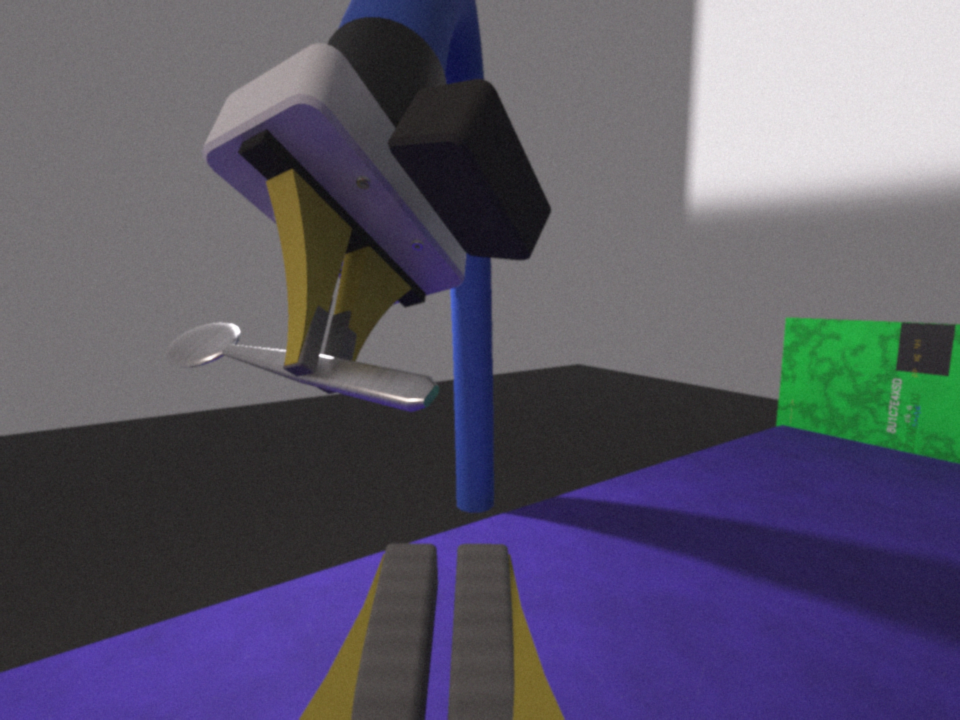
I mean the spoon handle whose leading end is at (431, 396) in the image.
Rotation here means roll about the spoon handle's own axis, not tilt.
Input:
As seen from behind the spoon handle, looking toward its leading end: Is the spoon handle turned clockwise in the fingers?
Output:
No
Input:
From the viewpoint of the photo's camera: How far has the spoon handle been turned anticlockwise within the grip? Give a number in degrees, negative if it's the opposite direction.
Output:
-22
